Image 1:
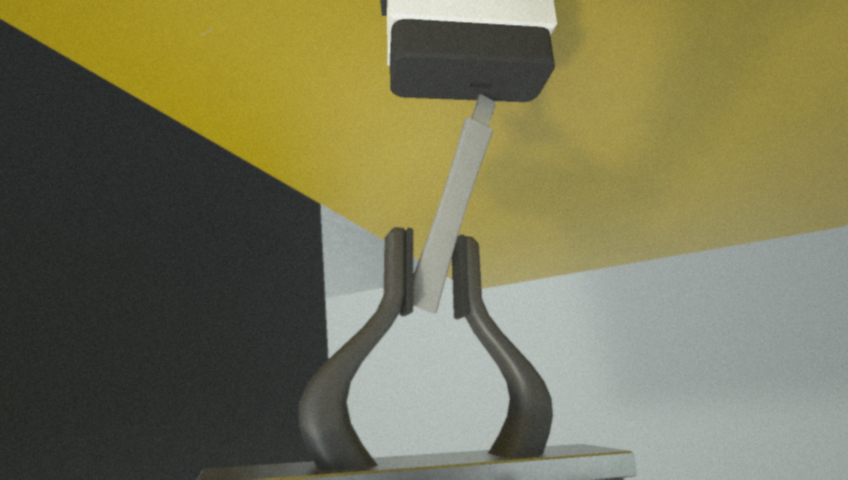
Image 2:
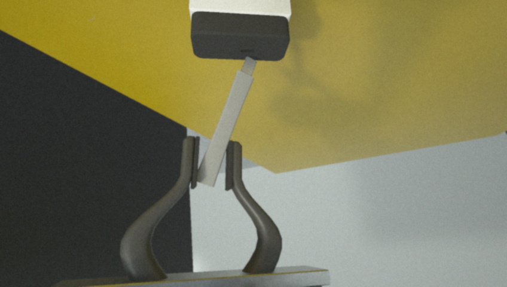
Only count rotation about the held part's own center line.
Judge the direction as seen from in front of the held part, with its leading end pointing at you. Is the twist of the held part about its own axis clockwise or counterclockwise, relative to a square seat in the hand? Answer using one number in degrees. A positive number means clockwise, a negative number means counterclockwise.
1
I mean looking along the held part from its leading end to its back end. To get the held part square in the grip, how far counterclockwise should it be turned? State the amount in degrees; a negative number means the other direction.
1
